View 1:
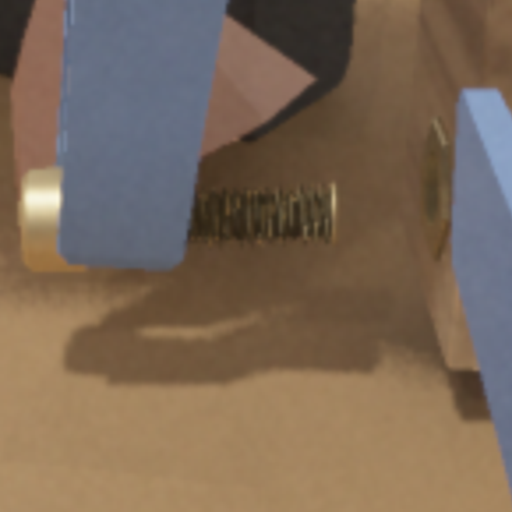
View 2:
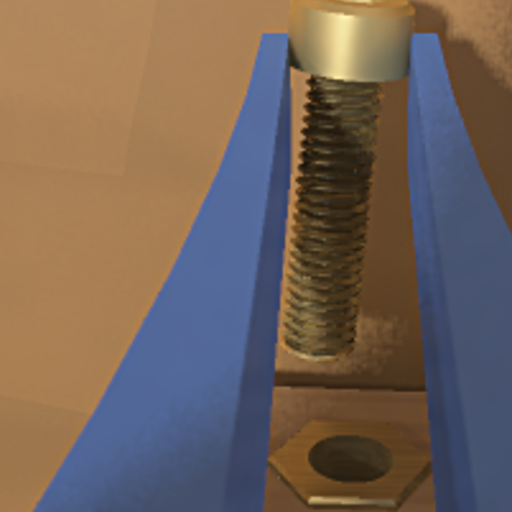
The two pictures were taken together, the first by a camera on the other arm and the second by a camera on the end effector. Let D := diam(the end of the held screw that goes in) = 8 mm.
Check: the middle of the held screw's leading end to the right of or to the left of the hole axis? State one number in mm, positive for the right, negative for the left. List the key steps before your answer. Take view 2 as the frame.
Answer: Tip at [317, 346], hole at [350, 458]
Gap along the axis ≈ 12.0 mm
Pushed straight in, it lands at [312, 447]
Its miss has a component of 39.0 px to the left
Scale that way ≈ 9.35 px/mm
Offset = 39.0 / 9.35 = 4.2 mm
Final answer: -4.2
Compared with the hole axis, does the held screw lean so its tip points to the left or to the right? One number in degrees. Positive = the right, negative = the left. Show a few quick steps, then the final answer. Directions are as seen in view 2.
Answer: Tip at [317, 346]
30 mm back along its center line: [346, 67]
If it were straight, that would be at [330, 72]
The difference has a component of 15.8 px to the right
At about 10.11 px/mm, that's 15.8 / 10.11 = 1.6 mm
Its back end leans asin(1.6 / 30) = 3° that way, so its tip points to the left
Final answer: -3
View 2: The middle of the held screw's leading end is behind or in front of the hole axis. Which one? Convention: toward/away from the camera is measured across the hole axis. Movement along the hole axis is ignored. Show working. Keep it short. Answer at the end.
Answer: View 2: tip at [317, 346], hole at [350, 458]
View 1: tip at [336, 214], hole at [431, 187]
Let g be the gap along the axis, d the offset away from view 2's camera, and s the offset to the right in view 2
s ≈ -4.2 mm
In view 2 it looks 11.0 mm out along the axis: 0.84 g + 0.54 d + 0.01 s = 11.0
In view 1 it looks 3.4 mm across the axis (down is positive): 0.9 d - 0.45 s = 3.4
Solving: g = 12.1 mm, d = 1.7 mm
Final answer: Behind
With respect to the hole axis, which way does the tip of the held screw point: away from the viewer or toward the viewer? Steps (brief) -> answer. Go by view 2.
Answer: If it were straight, the held screw would be seen about 62° from end-on
It's seen about 66° from end-on
Its back end leans 66 - 62 = 4° away from the viewer, so its tip points toward the viewer
Final answer: Toward
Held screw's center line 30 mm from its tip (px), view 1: [85, 219]
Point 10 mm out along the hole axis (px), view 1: [350, 186]
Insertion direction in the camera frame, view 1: [1.00, 0.02, 0.07]
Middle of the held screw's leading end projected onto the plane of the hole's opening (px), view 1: [435, 216]
